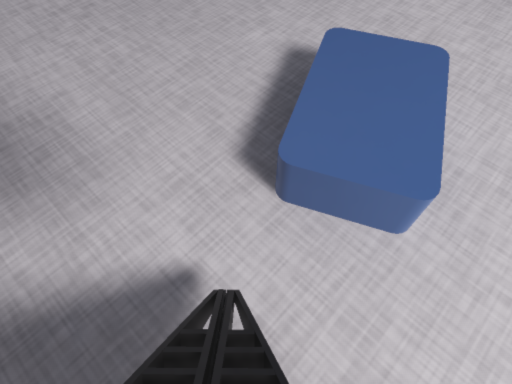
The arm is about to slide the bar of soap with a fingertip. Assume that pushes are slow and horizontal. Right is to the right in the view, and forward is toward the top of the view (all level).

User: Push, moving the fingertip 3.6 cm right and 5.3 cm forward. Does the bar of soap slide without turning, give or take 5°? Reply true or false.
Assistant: true

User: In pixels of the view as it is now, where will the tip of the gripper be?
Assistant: [324, 158]

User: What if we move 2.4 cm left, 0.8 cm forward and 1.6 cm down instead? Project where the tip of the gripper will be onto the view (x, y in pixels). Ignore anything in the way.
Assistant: [164, 283]

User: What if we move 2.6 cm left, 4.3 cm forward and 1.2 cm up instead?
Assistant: [154, 161]

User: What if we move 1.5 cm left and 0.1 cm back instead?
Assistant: [179, 299]
